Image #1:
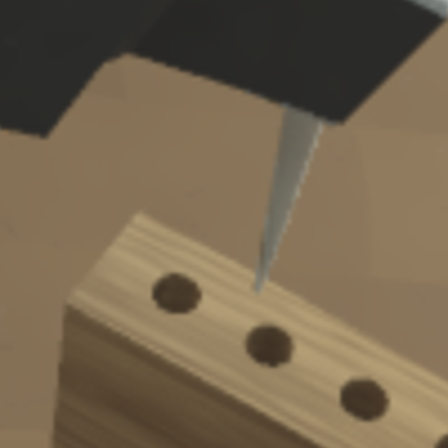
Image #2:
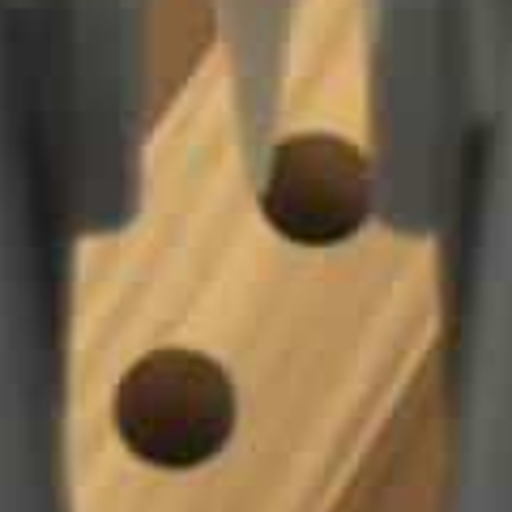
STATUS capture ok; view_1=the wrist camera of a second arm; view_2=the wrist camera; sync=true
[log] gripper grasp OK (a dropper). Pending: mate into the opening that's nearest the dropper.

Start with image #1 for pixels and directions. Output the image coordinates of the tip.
(257, 288)
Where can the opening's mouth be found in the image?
(269, 345)
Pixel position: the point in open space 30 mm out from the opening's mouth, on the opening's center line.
(309, 209)
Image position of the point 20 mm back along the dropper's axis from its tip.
(283, 193)
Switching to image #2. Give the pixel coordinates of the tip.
(256, 184)
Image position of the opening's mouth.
(316, 188)
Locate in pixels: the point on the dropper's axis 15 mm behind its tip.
(256, 78)
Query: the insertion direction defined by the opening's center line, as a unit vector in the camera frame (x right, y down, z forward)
[-0.01, 0.52, 0.85]
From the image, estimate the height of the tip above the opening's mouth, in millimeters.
8
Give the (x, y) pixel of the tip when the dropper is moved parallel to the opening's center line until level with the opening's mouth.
(254, 235)
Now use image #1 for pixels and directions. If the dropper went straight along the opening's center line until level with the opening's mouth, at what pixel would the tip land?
(248, 323)
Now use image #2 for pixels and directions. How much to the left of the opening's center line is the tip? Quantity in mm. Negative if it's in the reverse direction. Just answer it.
3
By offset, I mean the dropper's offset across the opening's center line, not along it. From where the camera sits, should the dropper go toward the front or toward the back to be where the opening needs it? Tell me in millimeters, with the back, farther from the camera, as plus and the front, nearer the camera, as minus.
+3 mm
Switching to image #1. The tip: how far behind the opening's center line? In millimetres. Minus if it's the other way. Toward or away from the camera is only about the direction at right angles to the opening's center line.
3
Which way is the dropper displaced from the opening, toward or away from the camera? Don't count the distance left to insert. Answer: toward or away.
away
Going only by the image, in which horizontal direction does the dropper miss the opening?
Leftward
